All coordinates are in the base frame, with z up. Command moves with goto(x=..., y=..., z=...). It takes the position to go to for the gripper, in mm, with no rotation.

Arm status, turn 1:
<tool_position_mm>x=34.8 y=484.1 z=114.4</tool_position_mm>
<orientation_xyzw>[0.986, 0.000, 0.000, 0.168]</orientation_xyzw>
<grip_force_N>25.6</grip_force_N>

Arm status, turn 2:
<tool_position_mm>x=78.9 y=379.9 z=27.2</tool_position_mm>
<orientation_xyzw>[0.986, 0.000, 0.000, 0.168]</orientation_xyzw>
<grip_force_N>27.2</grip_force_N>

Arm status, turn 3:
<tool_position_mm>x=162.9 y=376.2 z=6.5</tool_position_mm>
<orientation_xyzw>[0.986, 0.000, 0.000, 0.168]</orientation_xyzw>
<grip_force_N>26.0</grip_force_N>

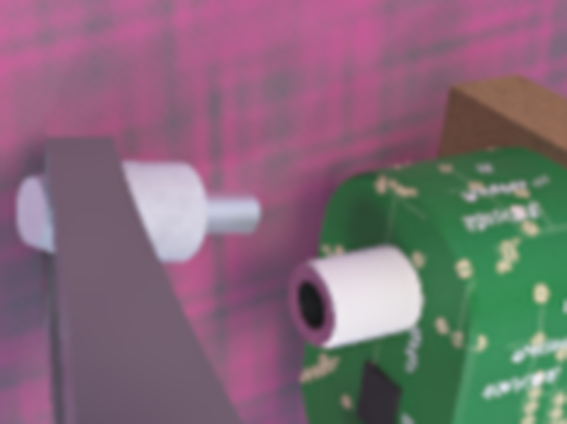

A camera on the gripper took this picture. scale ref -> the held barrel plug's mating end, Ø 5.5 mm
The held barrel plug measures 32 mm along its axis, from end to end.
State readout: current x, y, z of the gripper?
x=162.9 y=376.2 z=6.5
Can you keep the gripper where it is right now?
goto(x=162.9, y=376.2, z=6.5)
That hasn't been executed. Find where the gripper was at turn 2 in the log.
x=78.9 y=379.9 z=27.2
